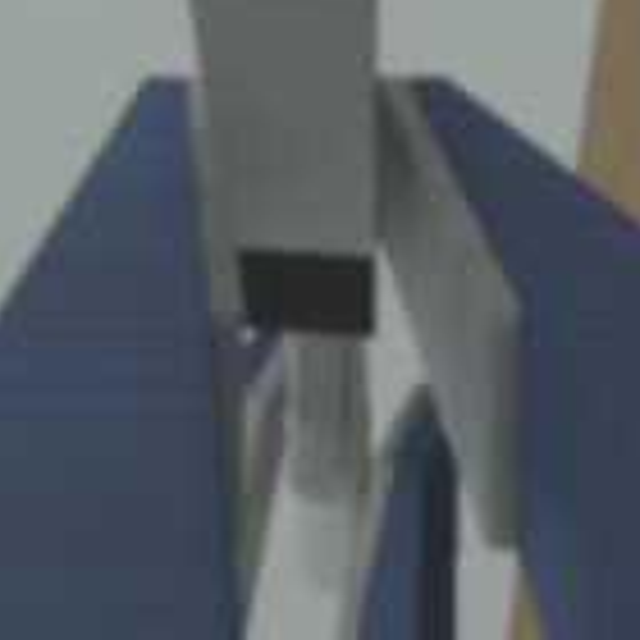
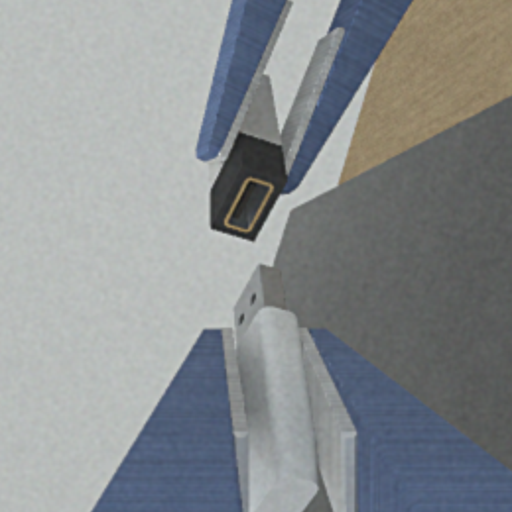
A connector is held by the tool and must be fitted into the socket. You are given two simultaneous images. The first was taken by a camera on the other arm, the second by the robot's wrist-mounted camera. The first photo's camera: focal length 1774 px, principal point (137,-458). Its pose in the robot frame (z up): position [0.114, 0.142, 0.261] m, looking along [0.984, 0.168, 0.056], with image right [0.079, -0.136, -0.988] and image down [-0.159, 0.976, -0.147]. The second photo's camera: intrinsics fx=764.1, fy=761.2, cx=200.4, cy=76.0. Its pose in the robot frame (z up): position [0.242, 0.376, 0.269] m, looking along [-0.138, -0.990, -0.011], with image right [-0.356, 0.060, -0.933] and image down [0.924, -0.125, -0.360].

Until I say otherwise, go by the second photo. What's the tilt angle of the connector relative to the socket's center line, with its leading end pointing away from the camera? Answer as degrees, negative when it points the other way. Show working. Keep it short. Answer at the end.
Leading end at (256,288)
30 mm back along its center line: (272,434)
If it were straight, that would be at (270,434)
The difference has a component of 0.5 px away from the camera
At about 4.36 px/mm, that's 0.5 / 4.36 = 0.1 mm
Its back end leans asin(0.1 / 30) = 0° that way
Answer: 0

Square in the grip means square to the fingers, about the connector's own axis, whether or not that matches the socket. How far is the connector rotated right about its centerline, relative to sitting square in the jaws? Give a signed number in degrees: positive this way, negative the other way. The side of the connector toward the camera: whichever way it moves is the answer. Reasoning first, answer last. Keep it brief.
Across its leading end, its midline runs from (245,285) to (268,291)
Square in the fingers, that would run from (244,288) to (269,288)
So it's rolled about 21° right
Answer: 21

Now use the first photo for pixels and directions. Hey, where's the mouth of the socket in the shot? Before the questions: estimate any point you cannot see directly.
(310,217)

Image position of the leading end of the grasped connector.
(320,349)

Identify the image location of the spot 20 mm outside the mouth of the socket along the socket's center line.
(317,327)

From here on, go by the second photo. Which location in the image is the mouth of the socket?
(248,205)

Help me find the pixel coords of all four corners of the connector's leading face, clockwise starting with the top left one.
(258,262), (281,268), (255,313), (232,307)

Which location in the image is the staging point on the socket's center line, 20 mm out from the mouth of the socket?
(254,271)

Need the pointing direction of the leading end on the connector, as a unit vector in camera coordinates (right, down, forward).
[-0.01, -0.48, 0.88]

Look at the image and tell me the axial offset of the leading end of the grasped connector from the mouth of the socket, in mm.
24.4 mm

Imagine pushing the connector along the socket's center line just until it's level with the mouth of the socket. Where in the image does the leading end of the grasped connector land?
(249,205)

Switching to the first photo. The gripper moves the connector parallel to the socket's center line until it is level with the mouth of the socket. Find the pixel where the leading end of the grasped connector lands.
(311,217)

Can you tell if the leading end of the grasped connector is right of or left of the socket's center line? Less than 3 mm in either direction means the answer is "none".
none
